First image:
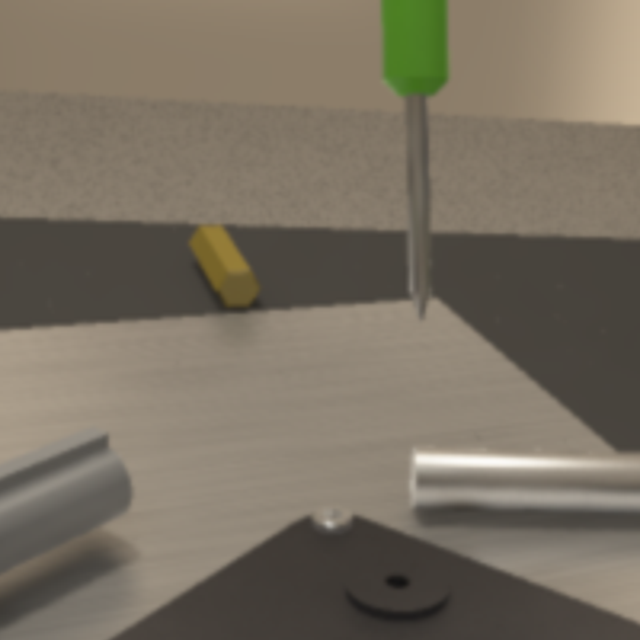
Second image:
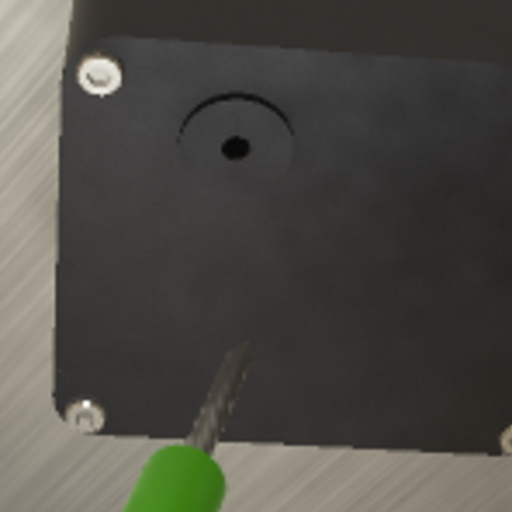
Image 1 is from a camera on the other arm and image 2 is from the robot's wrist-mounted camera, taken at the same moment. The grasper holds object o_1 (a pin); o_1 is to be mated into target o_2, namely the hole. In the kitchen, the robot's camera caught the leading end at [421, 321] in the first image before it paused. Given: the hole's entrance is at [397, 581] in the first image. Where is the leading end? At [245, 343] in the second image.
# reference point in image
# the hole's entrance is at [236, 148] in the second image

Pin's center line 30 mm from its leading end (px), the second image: [189, 470]
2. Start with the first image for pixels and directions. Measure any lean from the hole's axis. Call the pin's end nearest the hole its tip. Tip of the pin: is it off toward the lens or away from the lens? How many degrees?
Toward the lens, 17°
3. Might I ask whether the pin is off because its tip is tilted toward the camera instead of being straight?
Yes
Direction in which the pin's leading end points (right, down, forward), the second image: [0.19, -0.37, 0.91]
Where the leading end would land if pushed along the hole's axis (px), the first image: [401, 581]
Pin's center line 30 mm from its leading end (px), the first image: [416, 99]
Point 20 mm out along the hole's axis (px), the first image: [406, 468]
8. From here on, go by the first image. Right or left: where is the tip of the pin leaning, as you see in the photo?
right
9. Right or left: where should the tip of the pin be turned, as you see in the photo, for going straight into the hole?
left
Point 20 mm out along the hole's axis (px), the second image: [238, 230]
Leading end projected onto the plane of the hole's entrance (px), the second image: [239, 148]
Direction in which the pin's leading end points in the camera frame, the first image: [0.01, 0.98, 0.18]
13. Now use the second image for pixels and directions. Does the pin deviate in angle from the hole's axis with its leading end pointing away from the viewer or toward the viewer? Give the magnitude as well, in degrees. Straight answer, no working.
Away, 14°
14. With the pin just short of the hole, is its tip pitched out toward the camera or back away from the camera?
Back away from the camera
